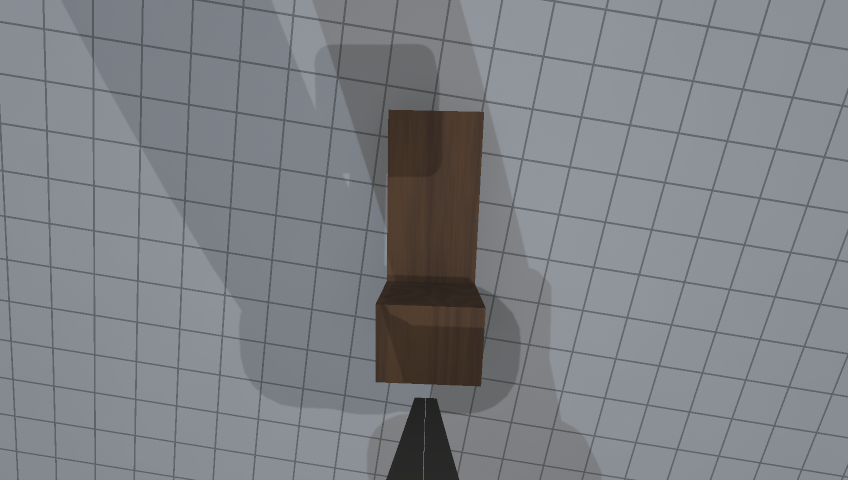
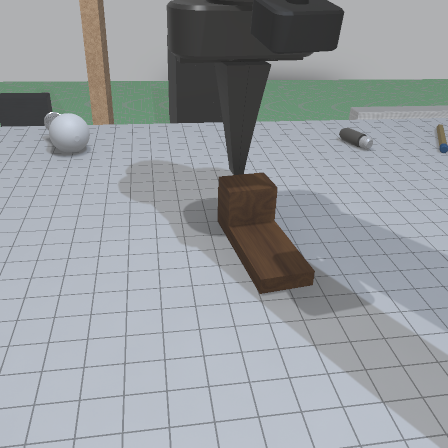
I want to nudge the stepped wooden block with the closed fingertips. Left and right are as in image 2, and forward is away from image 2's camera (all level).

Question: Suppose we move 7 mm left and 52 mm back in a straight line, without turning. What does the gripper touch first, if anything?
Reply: The stepped wooden block
